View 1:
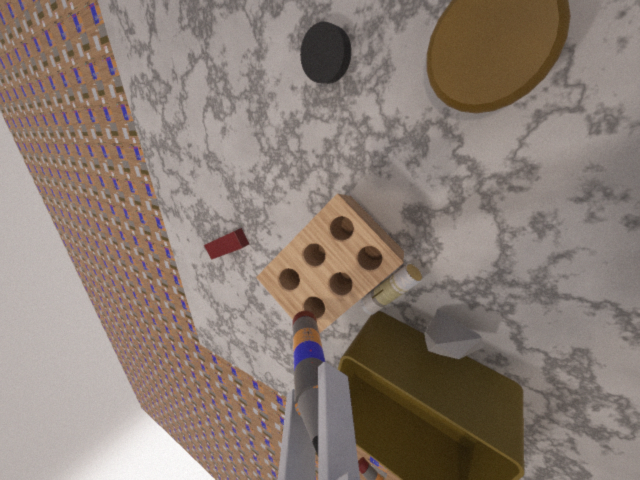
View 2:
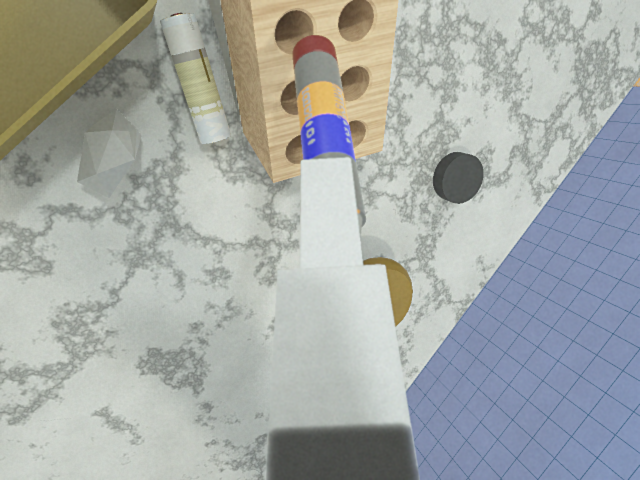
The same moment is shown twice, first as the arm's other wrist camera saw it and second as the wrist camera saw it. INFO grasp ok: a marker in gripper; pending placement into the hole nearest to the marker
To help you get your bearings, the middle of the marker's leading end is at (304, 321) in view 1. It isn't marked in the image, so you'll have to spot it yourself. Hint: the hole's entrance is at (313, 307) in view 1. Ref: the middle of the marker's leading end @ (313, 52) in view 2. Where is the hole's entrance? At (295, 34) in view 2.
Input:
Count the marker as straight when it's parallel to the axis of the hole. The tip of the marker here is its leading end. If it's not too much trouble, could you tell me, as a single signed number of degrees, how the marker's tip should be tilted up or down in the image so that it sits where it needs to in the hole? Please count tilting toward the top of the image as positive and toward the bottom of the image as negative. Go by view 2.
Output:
-14°
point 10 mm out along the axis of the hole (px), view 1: (309, 312)
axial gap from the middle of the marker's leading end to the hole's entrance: 22.3 mm
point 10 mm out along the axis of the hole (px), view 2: (304, 42)
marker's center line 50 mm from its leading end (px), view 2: (328, 152)
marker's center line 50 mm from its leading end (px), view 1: (309, 364)
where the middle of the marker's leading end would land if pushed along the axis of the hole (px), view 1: (314, 310)
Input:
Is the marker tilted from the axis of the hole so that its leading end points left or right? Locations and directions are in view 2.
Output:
right
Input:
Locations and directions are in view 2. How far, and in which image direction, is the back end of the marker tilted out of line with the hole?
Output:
18° to the left
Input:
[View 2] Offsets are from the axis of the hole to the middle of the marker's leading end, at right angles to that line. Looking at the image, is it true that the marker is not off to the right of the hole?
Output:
Yes
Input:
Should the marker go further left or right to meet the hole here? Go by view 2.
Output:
right
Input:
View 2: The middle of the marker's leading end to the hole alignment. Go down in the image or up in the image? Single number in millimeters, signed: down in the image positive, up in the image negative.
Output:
0.9
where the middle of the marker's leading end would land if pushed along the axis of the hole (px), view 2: (292, 32)
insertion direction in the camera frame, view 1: [0.30, -0.11, 0.95]
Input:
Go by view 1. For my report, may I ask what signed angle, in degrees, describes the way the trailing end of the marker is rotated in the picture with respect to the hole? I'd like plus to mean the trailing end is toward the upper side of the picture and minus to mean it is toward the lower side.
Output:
-3°
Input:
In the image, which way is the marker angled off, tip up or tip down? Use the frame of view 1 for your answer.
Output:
Tip up
